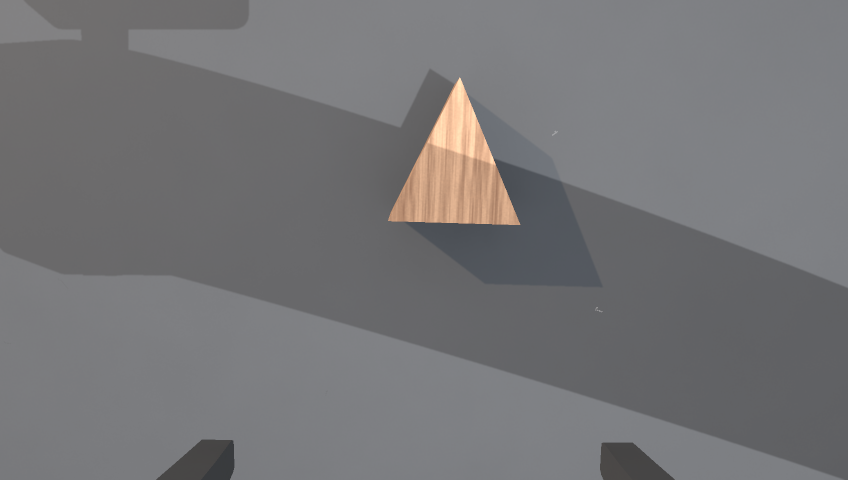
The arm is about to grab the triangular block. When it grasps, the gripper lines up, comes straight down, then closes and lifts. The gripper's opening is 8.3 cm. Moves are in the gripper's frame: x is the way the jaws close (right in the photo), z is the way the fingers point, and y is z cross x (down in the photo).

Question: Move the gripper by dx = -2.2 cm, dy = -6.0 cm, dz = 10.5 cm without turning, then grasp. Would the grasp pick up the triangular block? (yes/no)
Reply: no

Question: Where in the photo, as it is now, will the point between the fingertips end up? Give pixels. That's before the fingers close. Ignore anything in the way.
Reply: (359, 166)

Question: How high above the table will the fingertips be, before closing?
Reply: 1.4 cm
